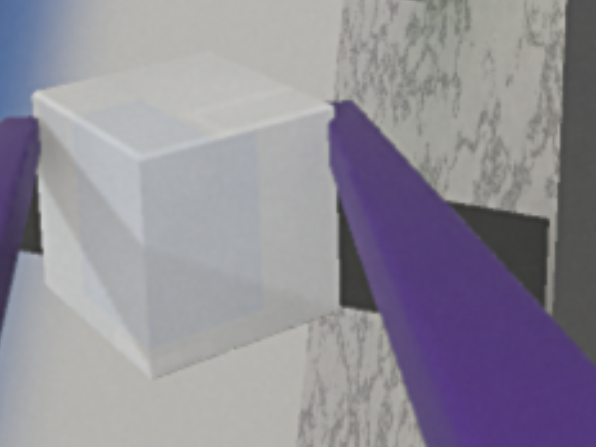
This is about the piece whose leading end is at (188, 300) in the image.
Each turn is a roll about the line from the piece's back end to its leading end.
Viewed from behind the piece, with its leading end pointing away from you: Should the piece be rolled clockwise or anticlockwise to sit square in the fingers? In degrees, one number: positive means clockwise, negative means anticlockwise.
+30.8
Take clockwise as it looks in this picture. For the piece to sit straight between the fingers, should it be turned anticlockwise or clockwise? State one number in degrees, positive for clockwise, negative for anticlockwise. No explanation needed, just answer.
+30.8
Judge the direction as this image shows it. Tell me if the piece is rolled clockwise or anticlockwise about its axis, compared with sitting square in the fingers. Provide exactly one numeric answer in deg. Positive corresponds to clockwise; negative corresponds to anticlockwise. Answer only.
-30.8
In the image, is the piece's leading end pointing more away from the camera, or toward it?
away
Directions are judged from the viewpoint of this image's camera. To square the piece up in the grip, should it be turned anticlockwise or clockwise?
clockwise
